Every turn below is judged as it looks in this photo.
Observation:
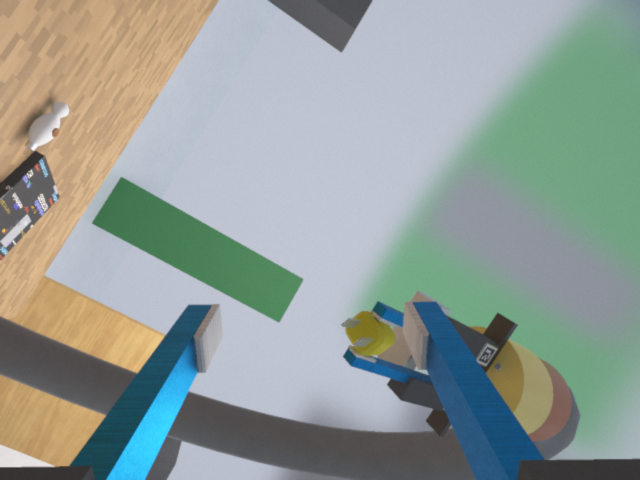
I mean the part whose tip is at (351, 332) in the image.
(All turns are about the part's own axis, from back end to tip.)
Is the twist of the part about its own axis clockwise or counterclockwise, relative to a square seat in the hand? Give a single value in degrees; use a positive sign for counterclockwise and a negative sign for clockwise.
-19
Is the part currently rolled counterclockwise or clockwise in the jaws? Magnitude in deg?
19° clockwise
